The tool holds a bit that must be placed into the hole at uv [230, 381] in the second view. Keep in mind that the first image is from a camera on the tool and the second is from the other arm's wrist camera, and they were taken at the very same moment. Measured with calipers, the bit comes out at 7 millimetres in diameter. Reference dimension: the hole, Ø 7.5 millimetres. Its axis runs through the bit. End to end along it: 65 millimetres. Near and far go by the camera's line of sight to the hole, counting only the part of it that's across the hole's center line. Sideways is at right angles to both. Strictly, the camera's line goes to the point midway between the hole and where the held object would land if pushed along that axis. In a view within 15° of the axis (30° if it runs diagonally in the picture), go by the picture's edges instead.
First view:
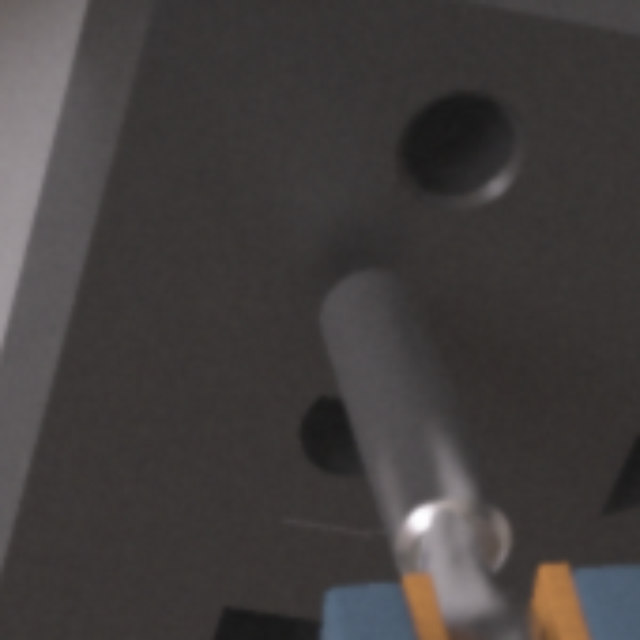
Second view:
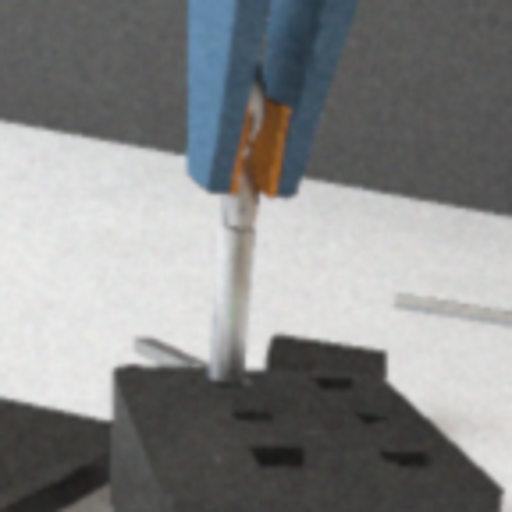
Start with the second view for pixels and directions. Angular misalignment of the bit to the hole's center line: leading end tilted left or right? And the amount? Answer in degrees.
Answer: Left, 1°
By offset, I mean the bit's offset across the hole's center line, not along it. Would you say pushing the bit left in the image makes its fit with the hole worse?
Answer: Yes
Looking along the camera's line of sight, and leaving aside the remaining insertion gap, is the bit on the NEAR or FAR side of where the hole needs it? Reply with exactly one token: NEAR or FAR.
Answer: NEAR
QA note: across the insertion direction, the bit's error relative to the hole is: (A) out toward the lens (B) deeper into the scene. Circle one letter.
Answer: A
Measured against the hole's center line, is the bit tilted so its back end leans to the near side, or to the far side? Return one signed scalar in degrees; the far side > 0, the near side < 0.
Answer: +2
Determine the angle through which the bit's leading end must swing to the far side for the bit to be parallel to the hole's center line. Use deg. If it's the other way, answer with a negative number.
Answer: +2
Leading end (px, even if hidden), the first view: (368, 309)
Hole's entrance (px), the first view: (460, 151)
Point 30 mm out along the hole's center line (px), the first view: (551, 389)
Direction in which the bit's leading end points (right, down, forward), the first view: [-0.04, -0.62, 0.78]
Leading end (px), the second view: (225, 380)
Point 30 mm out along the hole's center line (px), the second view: (239, 230)
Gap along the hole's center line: 3 mm
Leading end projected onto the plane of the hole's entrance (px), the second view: (224, 396)
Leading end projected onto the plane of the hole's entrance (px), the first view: (361, 286)
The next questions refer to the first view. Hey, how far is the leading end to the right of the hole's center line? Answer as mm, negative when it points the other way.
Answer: -9
